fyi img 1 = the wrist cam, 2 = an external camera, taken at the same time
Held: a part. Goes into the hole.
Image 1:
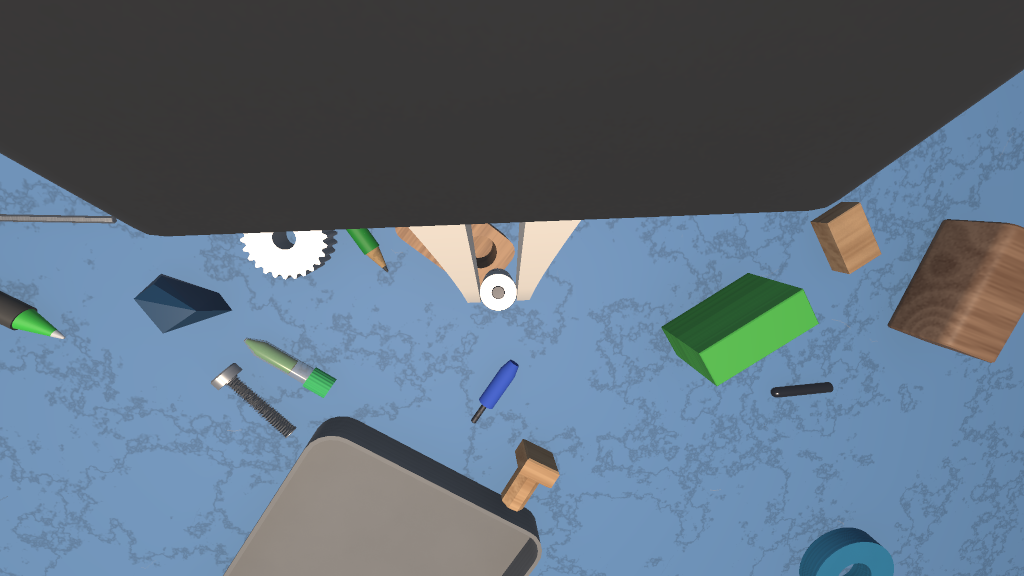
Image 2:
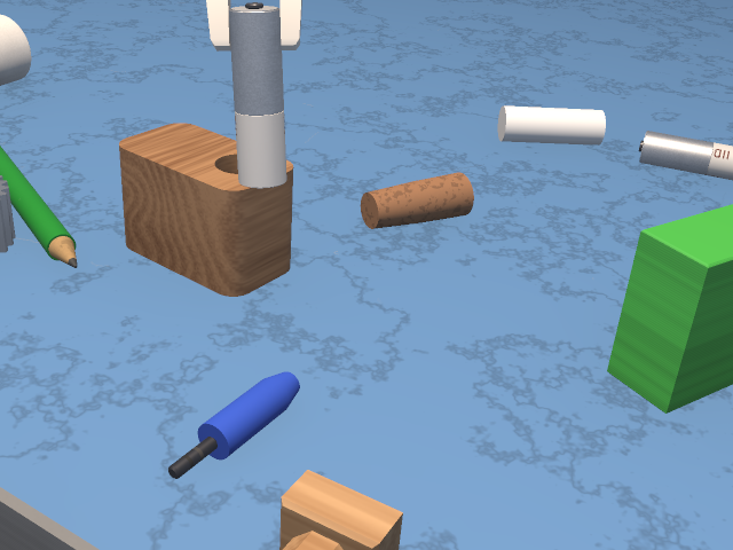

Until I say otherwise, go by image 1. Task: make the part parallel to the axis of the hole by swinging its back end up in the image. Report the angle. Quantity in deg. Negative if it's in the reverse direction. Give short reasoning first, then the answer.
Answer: Tip at (497, 282)
50 mm back along its center line: (498, 292)
If it were straight, that would be at (507, 309)
The difference has a component of 16.8 px up in the image
At about 2.56 px/mm, that's 16.8 / 2.56 = 6.6 mm
Its back end leans asin(6.6 / 50) = 8° that way, so its tip points down in the image
Final answer: -8
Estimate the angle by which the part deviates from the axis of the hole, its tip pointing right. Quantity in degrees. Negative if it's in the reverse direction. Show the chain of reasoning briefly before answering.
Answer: Tip at (497, 282)
50 mm back along its center line: (498, 292)
If it were straight, that would be at (507, 309)
The difference has a component of 9.0 px left
At about 2.63 px/mm, that's 9.0 / 2.63 = 3.4 mm
Its back end leans asin(3.4 / 50) = 4° that way, so its tip points right
Final answer: 4
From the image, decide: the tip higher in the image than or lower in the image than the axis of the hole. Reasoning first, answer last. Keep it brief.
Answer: Tip at (497, 282), hole at (480, 252)
Gap along the axis ≈ 1.1 mm
Pushed straight in, it lands at (497, 282)
Its miss has a component of 30.4 px down in the image
Scale that way ≈ 2.03 px/mm
Offset = 30.4 / 2.03 = 15.0 mm
Final answer: lower
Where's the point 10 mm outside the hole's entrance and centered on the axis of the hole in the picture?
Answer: (481, 255)
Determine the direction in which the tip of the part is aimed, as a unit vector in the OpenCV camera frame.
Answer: [-0.03, -0.08, 1.00]
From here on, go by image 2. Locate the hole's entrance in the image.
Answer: (240, 163)
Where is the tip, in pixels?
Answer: (262, 181)
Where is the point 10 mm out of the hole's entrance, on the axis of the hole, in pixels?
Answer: (240, 133)
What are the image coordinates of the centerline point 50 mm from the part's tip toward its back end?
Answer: (254, 8)
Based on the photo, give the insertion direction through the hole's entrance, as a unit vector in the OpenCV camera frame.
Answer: [-0.07, 0.87, 0.50]
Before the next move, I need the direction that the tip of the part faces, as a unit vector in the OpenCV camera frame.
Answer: [0.00, 0.93, 0.38]
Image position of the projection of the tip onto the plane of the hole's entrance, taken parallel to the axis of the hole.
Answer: (262, 185)
